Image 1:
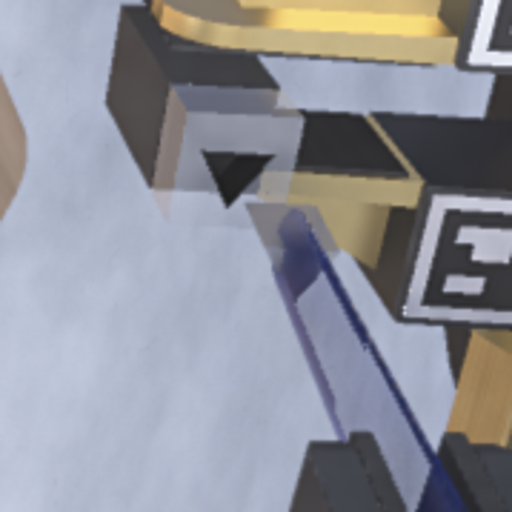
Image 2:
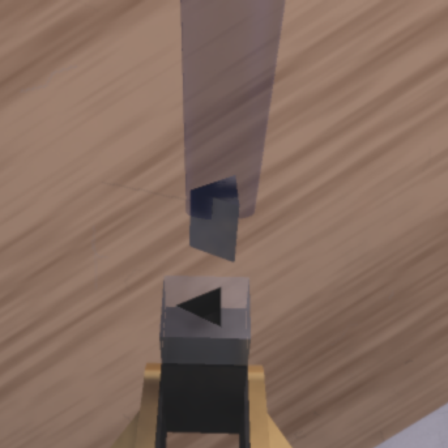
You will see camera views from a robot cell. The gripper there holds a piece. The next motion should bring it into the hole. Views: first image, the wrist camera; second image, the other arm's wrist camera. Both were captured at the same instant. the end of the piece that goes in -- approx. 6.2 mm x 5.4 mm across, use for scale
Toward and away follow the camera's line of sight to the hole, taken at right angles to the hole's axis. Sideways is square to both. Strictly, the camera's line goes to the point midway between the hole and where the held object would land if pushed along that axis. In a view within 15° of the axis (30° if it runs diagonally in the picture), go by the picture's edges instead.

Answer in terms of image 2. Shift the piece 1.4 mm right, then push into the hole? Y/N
No. That move goes the wrong way. Tilt the piece's back end 6.1 deg closer to the camera, pivoting on its tip. Turn it 3.0 deg clockwise, as seen from its back end. Shift the piece 1.4 mm left. Then guide it straight in.
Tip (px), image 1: (276, 220)
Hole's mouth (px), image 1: (235, 172)
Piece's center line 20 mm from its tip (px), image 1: (337, 349)
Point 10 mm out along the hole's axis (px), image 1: (269, 226)
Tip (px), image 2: (218, 247)
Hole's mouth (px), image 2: (205, 305)
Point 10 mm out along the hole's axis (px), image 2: (207, 253)
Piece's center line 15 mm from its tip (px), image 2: (225, 132)
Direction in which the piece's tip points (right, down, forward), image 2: [-0.03, 0.64, 0.76]
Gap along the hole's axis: 11.2 mm
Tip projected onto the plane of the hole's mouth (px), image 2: (215, 306)
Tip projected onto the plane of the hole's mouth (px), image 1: (237, 159)
